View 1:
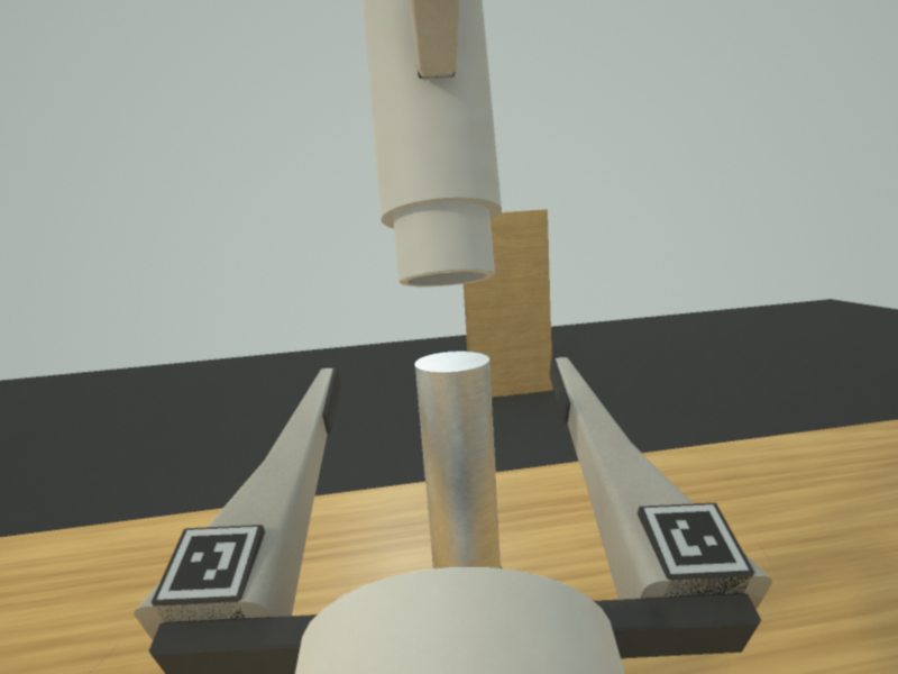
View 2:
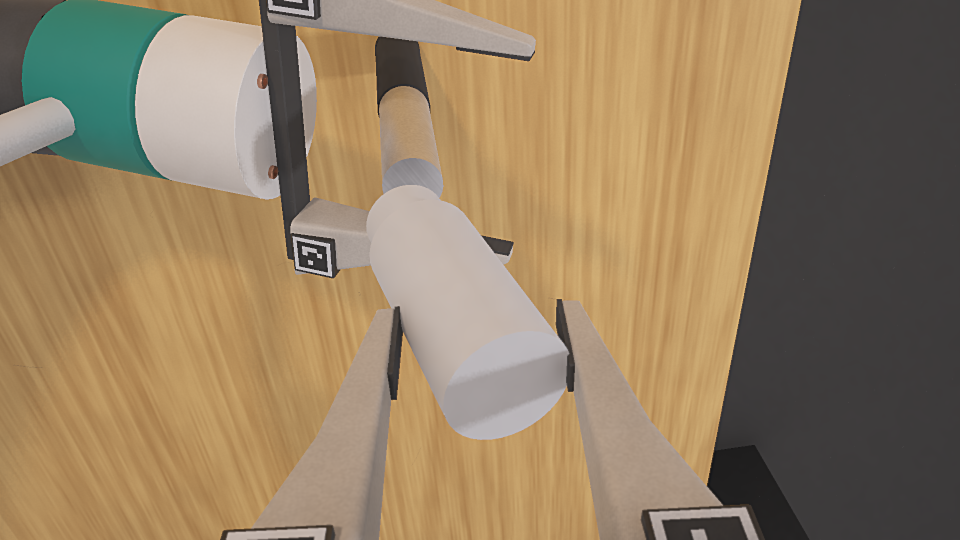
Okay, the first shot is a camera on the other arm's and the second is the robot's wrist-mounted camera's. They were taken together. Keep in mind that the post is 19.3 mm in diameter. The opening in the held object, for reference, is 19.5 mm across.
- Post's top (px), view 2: [412, 185]
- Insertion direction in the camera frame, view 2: [-0.14, -0.56, 0.82]
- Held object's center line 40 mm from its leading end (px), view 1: [432, 119]
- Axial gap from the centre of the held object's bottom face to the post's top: 22 mm

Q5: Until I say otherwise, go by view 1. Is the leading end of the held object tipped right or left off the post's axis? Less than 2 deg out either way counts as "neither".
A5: neither
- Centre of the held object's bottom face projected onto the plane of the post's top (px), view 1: [453, 364]
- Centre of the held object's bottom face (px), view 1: [447, 279]
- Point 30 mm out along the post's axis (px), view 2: [418, 235]
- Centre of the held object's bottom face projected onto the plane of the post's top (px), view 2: [402, 186]

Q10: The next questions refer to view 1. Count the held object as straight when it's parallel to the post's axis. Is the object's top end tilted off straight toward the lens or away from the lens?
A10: Away from the lens, 14 degrees.

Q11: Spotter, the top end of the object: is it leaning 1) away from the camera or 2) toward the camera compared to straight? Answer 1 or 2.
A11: 1
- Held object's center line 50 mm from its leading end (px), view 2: [467, 321]
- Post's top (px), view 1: [452, 361]

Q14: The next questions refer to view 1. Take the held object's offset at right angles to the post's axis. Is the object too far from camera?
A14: No

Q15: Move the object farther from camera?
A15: Yes
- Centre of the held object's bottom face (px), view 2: [405, 221]
